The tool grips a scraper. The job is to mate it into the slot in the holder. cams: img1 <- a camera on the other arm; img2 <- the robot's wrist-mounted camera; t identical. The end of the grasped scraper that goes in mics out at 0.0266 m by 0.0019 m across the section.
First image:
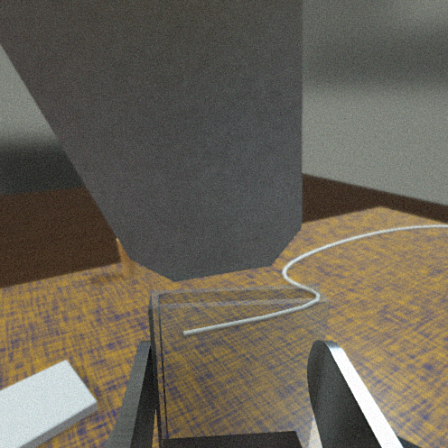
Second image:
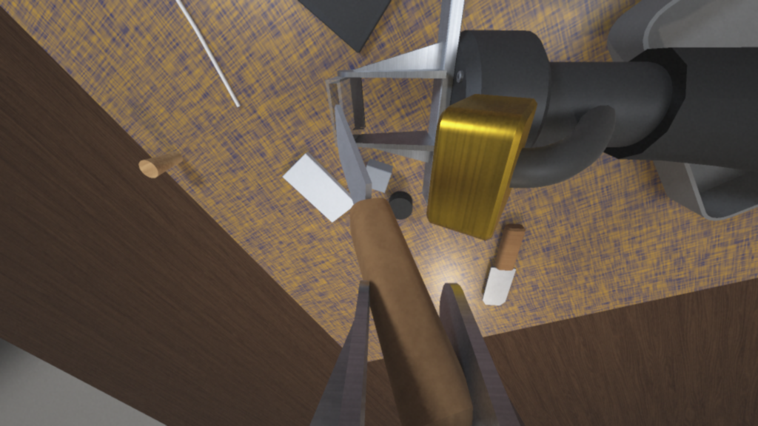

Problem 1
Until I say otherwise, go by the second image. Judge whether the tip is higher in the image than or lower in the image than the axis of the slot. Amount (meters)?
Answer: Lower, 0.003 m
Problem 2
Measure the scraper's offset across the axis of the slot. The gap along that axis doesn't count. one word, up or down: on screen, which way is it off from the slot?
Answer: down
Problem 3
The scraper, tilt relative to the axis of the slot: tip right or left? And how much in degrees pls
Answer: Left, 26°
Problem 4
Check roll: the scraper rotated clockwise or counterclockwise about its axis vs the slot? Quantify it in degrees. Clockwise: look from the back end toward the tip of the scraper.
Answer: Clockwise, 6°
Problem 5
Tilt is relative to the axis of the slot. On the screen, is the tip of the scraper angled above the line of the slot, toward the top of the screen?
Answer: Yes
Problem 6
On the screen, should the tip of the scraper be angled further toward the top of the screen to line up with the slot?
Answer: No
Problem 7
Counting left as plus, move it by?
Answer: 1 mm
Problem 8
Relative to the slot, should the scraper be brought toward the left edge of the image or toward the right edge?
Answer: It should be brought toward the left edge.
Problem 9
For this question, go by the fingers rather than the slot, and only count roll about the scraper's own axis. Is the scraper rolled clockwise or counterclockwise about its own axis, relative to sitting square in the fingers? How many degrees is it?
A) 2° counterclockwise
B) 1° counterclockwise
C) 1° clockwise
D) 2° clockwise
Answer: D
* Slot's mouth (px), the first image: x=237, y=295
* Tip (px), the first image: x=221, y=272
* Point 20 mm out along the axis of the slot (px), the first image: x=241, y=183
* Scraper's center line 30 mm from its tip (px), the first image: x=168, y=92
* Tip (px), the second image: x=336, y=125
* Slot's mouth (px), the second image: x=337, y=115
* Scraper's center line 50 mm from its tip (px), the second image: x=360, y=192
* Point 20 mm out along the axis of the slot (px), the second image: x=322, y=126
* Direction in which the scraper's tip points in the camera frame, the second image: [-0.27, -0.70, 0.66]
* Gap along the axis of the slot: 0.005 m
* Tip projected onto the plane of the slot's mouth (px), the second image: x=340, y=122
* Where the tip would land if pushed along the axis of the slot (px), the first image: x=220, y=299
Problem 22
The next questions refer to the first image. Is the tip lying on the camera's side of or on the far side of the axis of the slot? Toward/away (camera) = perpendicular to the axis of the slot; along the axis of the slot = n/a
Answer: Camera's side
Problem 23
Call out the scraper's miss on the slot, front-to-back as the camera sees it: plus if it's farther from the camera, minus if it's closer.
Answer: -2 mm
